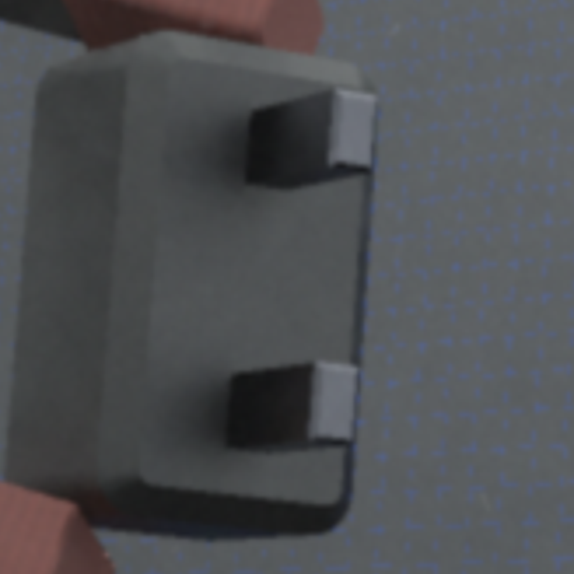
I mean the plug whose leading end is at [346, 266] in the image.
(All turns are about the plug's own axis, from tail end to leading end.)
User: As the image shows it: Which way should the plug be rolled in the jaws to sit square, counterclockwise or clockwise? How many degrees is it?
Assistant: 18 deg clockwise
